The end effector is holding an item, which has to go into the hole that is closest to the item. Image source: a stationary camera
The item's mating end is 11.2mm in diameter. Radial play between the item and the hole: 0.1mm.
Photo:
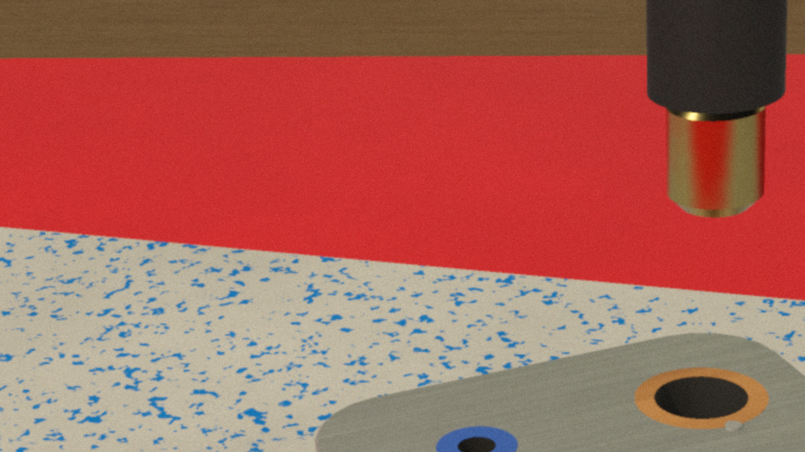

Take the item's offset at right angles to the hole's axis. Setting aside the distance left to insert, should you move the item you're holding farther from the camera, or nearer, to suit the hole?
Farther
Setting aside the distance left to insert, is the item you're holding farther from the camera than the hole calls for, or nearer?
Nearer
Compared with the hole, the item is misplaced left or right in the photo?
Right
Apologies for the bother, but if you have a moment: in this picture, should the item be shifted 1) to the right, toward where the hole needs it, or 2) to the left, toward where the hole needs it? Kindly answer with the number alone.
2
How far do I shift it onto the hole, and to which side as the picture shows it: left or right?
2 mm to the left
